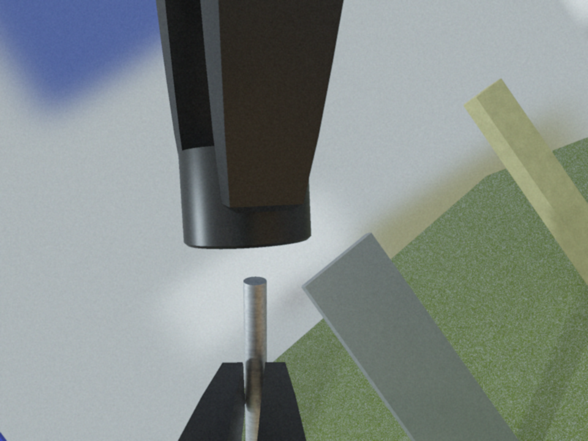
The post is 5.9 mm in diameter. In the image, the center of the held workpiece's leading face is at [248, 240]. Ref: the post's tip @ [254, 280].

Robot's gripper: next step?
Swing the held workpiece's tail end 2 degrees to the right and 10 degrees nearer to the camera, pivoting on its leading end. Move the held workpiece 1 mm to the right and 1 mm nearer to the camera. Then guide it straight on.
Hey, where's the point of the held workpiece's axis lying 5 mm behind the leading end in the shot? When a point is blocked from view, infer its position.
[247, 220]
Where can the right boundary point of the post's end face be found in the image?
[266, 280]
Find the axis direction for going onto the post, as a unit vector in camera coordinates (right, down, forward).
[-0.01, 0.97, 0.24]
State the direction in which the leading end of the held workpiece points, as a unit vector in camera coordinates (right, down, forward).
[0.04, 1.00, 0.07]
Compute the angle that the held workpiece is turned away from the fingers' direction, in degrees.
8 degrees
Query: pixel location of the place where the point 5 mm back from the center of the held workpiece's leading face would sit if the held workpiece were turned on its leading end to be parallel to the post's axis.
[248, 221]
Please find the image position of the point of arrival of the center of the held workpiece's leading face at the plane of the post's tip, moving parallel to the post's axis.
[249, 279]
